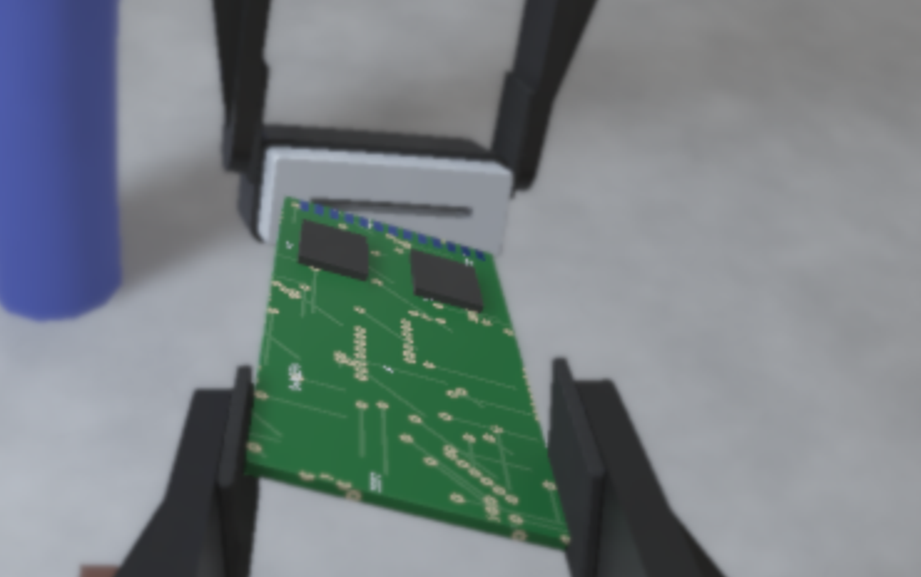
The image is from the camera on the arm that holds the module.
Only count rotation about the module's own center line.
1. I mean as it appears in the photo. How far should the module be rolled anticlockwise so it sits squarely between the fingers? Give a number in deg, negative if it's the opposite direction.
17.9
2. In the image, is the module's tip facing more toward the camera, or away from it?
Away
